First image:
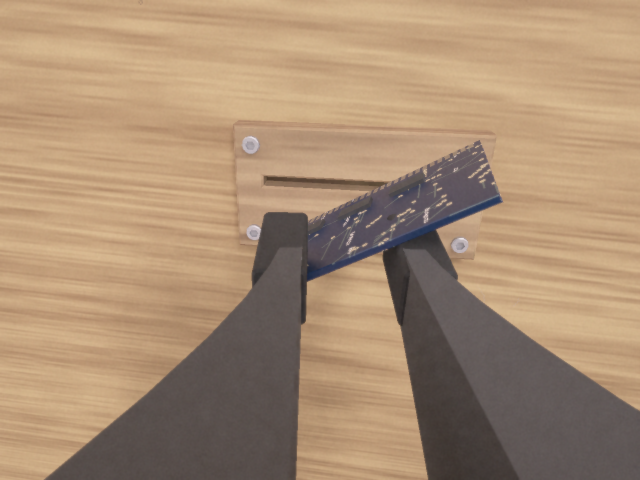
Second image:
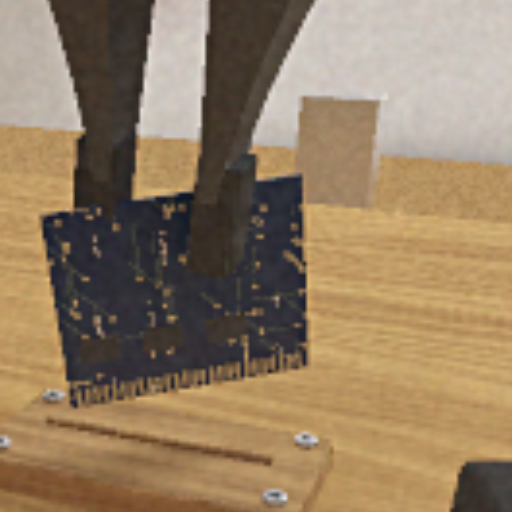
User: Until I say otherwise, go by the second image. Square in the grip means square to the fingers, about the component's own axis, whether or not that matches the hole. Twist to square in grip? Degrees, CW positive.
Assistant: +32°
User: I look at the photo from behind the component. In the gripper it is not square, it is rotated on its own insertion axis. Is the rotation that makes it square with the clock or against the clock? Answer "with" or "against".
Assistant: with
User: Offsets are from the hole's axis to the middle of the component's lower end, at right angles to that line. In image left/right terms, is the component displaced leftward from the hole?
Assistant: No
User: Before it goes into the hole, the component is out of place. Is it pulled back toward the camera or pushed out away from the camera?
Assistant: Pushed out
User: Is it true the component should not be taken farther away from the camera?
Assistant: Yes
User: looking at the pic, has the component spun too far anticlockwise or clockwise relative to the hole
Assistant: anticlockwise
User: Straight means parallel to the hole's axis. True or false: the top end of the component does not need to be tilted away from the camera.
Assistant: True
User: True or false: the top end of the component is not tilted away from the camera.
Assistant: False
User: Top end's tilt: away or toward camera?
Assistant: away
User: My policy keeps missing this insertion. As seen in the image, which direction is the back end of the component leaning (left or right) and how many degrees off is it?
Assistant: Left, 7 degrees
